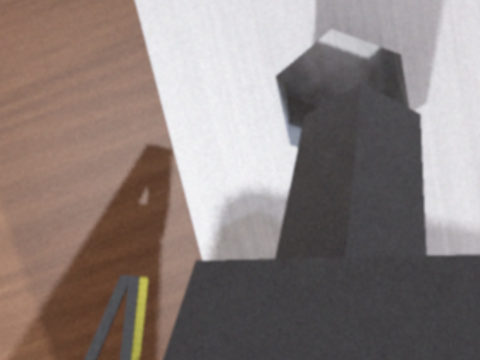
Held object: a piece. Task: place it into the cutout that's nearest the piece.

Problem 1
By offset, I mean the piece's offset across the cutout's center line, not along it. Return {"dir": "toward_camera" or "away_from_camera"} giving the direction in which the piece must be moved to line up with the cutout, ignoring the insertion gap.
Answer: {"dir": "toward_camera"}
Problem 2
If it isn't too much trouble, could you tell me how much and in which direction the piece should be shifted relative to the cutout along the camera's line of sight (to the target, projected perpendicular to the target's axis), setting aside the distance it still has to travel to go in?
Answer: 3.7 mm toward the camera
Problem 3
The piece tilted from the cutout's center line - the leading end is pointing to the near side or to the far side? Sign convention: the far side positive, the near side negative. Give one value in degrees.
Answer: -1
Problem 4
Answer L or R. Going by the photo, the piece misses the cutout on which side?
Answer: R
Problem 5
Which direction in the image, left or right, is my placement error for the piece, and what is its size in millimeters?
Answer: Right, 1.8 mm
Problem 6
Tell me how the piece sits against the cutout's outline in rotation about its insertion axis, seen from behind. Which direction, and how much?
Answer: Clockwise, 7 degrees
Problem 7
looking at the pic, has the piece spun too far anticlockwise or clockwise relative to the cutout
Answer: clockwise
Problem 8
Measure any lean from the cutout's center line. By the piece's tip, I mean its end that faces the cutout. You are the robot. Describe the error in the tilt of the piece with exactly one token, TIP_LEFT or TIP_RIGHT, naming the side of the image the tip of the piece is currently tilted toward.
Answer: TIP_RIGHT
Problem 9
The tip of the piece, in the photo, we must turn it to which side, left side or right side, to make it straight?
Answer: left
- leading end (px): (363, 146)
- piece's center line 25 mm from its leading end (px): (359, 201)
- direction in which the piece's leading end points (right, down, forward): [-0.04, -0.47, 0.88]
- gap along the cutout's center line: 17.9 mm
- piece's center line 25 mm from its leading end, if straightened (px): (374, 197)
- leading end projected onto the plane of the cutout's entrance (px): (357, 116)
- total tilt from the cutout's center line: 6 deg
